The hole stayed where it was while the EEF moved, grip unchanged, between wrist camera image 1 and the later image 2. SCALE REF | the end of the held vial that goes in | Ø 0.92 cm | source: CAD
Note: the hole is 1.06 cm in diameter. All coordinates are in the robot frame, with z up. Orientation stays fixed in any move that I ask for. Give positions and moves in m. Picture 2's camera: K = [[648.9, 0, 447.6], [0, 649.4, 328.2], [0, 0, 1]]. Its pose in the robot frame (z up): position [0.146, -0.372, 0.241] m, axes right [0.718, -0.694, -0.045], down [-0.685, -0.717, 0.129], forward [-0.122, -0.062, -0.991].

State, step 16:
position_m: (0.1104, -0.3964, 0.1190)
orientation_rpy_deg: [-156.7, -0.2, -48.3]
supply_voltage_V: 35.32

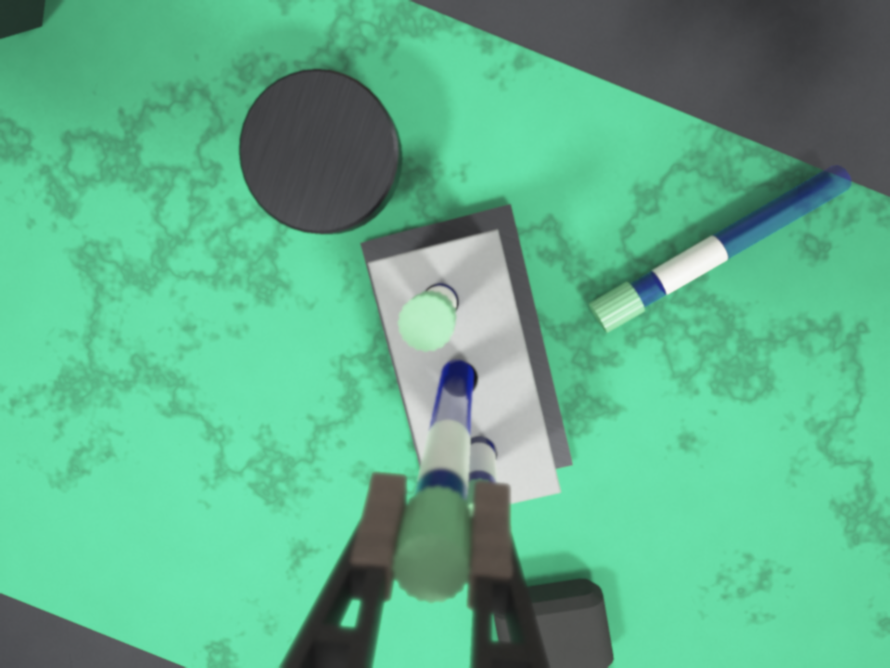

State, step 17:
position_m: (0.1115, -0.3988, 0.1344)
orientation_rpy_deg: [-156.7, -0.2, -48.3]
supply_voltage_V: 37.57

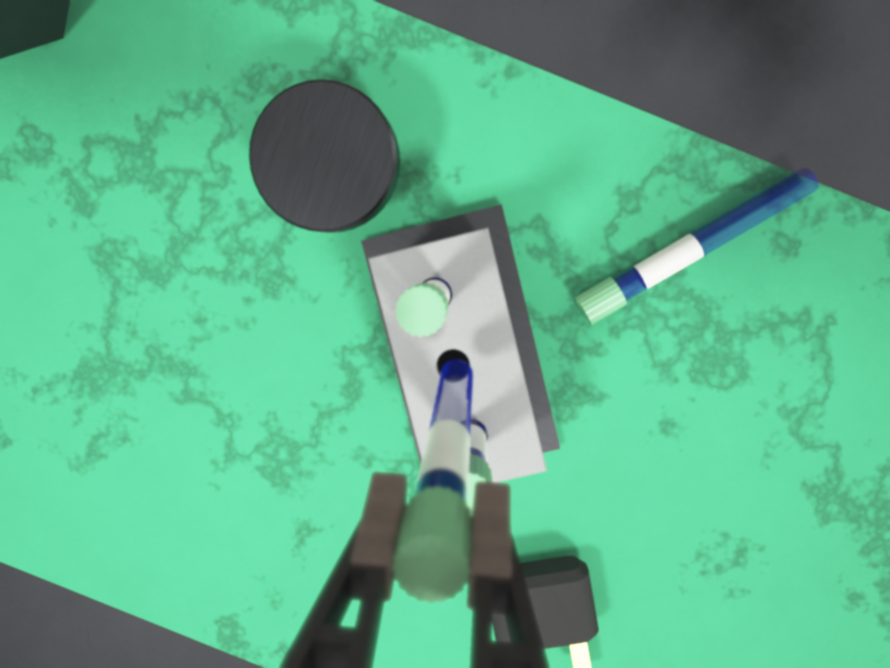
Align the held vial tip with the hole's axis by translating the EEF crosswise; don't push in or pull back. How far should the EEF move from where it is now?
(-0.0020, 0.0005, 0.0000)
